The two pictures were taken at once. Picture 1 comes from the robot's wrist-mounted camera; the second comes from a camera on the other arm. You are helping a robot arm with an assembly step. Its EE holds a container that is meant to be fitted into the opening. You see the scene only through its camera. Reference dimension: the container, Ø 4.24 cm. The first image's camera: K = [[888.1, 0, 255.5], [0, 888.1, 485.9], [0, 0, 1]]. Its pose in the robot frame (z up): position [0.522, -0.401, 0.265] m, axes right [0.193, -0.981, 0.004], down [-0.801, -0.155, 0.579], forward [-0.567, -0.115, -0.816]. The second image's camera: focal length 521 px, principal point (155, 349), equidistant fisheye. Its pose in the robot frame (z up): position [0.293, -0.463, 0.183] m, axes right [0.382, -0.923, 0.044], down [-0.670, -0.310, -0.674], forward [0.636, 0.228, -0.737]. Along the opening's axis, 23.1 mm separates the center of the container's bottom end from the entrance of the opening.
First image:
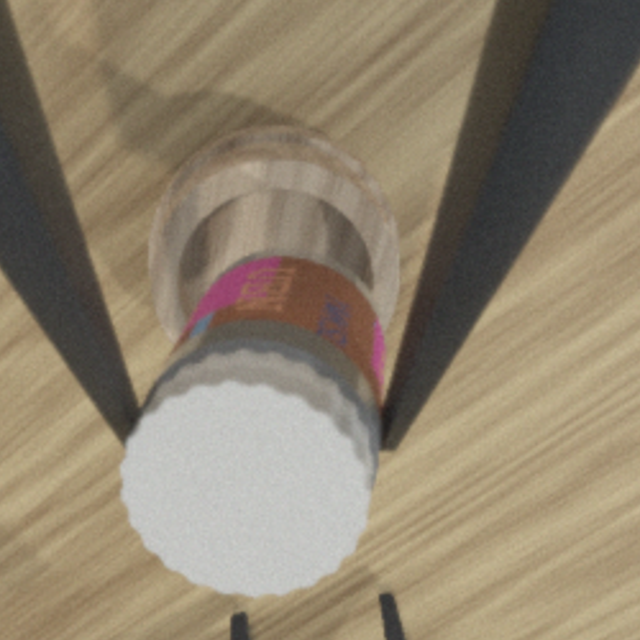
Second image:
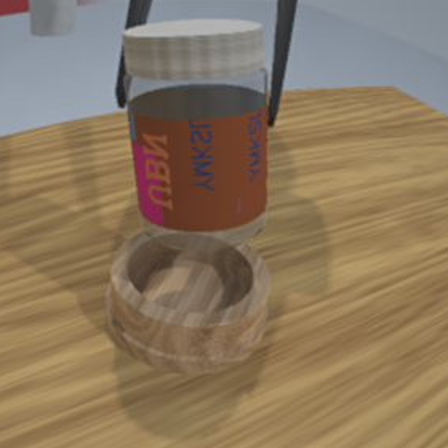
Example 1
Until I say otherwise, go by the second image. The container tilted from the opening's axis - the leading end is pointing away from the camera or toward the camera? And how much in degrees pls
4° toward
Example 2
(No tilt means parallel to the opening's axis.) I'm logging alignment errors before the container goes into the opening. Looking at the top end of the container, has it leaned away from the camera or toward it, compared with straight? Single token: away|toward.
away
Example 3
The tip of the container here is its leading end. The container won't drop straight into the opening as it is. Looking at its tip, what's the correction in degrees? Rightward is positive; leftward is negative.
-8°
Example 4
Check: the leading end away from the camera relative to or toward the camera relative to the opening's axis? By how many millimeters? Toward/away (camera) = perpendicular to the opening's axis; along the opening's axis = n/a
2.8 mm toward
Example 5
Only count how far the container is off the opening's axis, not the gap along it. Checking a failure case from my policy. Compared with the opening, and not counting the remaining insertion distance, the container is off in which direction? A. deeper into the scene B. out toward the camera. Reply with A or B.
B
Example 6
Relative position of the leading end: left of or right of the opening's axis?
right
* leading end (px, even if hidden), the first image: (289, 339)
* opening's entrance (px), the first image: (275, 287)
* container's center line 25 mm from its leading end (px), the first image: (275, 387)
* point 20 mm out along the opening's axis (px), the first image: (277, 322)
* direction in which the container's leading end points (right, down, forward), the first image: [0.14, -0.52, 0.84]
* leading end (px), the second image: (203, 222)
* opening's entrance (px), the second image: (191, 269)
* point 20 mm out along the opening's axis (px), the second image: (196, 224)
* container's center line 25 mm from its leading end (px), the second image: (200, 153)
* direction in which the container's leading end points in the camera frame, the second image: [0.09, 0.74, 0.67]
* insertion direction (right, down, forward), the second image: [-0.04, 0.67, 0.74]
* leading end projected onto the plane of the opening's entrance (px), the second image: (197, 274)
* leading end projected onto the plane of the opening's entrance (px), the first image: (286, 297)
